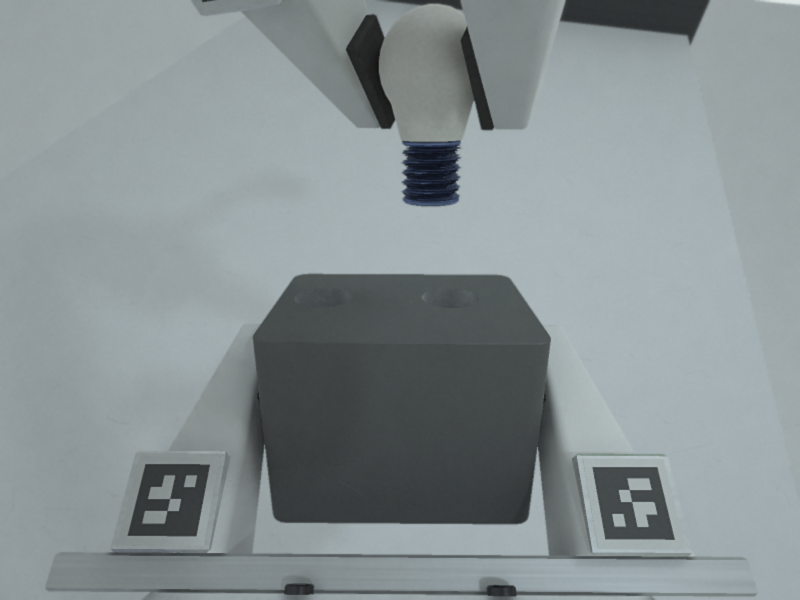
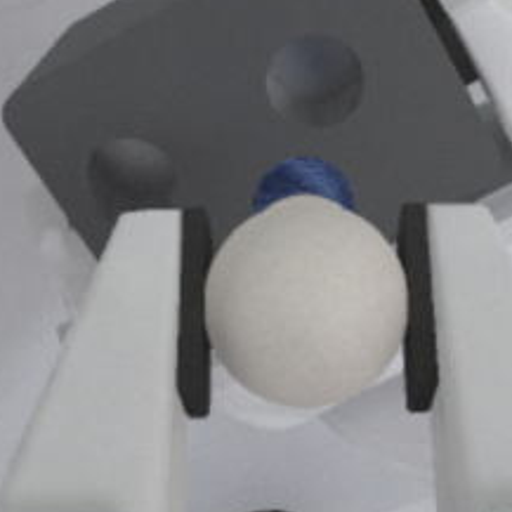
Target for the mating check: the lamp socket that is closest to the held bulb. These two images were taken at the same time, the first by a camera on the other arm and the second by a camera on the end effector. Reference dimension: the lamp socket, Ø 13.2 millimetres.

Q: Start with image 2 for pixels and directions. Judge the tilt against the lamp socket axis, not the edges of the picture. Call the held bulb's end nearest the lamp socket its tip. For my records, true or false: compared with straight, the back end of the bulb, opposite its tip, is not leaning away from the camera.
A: False
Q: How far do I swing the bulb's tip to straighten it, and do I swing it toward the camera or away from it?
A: 2°, away from the camera
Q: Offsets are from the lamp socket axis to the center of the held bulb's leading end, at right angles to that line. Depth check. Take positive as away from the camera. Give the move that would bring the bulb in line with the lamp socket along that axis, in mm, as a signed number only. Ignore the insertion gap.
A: -8
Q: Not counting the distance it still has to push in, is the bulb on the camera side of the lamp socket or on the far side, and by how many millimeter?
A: On the far side, 8 mm.
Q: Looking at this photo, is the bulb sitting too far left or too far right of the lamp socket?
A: It's sitting too far left.
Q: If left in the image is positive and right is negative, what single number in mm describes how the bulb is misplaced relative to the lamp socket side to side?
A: +2 mm
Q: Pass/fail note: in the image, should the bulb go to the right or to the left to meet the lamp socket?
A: To the right
